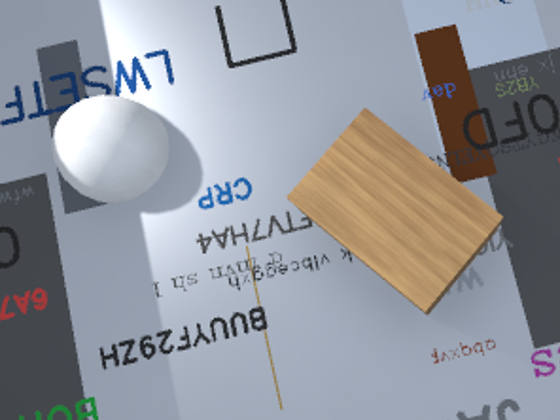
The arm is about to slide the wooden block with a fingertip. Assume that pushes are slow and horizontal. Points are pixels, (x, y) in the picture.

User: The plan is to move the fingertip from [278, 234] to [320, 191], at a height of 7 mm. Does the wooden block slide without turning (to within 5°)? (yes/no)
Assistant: no
